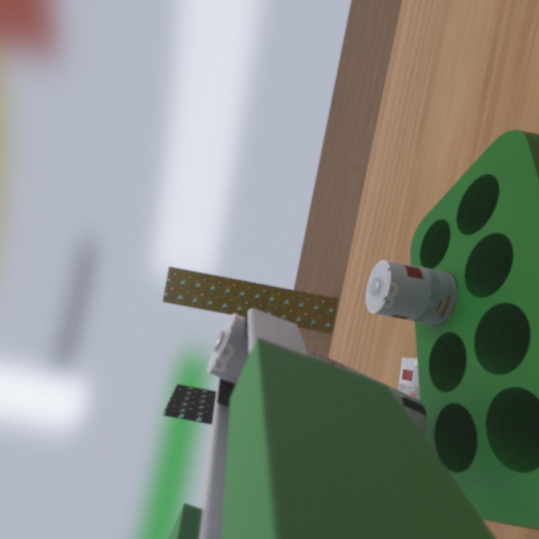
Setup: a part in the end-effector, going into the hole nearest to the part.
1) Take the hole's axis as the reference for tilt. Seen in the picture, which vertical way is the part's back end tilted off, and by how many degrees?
Up, 13°
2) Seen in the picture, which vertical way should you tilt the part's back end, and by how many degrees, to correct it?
Down, 13°
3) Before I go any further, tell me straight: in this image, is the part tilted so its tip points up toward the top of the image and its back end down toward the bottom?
No
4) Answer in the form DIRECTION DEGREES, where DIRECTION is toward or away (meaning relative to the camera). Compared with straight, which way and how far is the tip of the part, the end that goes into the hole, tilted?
away 8
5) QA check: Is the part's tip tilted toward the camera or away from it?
The tip is tilted 8° away from the camera.
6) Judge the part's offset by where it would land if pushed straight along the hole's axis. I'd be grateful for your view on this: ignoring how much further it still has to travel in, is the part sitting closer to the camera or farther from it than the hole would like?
farther
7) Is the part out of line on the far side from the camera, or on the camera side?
On the far side from the camera, 6 mm.
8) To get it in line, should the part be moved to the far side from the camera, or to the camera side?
To the camera side, 6 mm.
